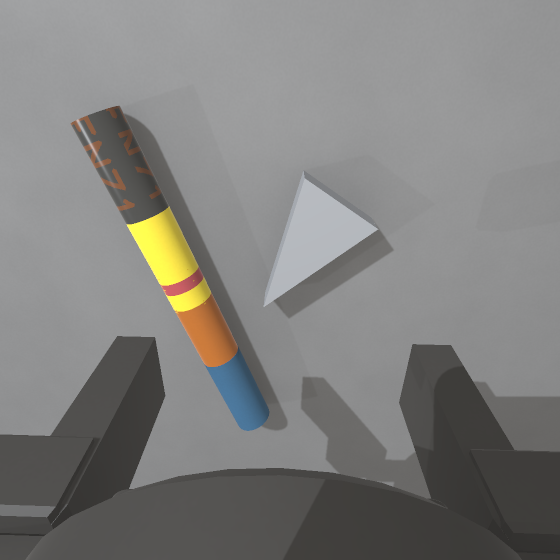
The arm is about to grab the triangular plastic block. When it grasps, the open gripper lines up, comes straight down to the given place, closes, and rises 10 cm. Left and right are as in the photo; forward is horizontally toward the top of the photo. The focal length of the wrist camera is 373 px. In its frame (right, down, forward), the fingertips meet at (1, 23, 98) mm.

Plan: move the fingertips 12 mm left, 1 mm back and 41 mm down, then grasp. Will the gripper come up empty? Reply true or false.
true

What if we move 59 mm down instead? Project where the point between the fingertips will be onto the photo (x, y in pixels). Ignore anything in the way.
(285, 267)

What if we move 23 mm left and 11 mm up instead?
(186, 393)

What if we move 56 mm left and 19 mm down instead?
(101, 322)

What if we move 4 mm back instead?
(282, 377)

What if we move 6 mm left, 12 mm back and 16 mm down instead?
(264, 361)

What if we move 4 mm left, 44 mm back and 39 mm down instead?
(275, 384)
